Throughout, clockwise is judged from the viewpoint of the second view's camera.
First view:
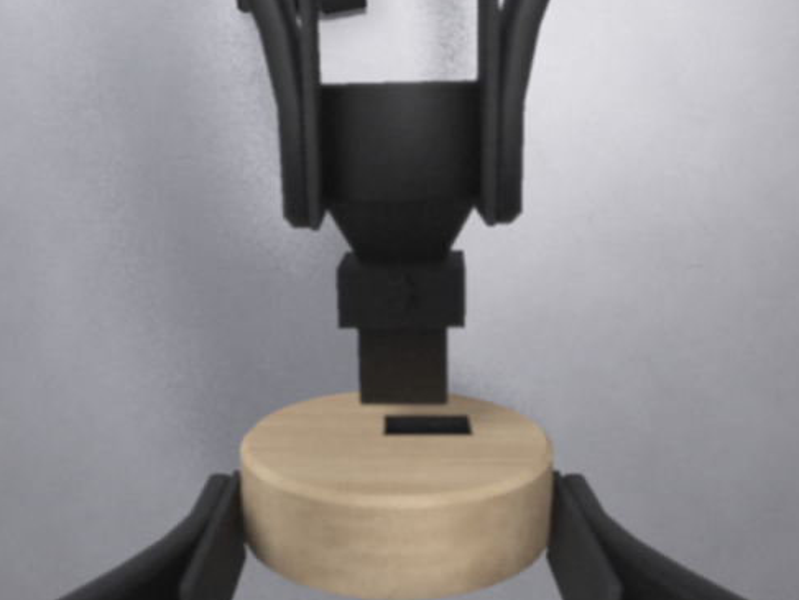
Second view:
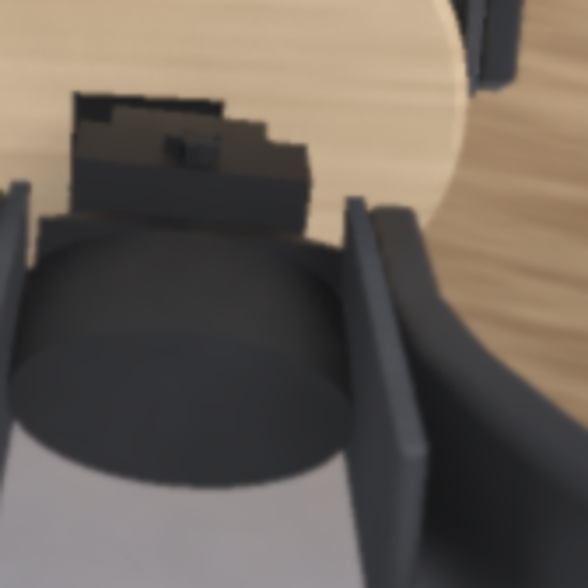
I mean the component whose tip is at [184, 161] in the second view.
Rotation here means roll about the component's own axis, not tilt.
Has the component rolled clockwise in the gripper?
yes

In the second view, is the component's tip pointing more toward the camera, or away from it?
away
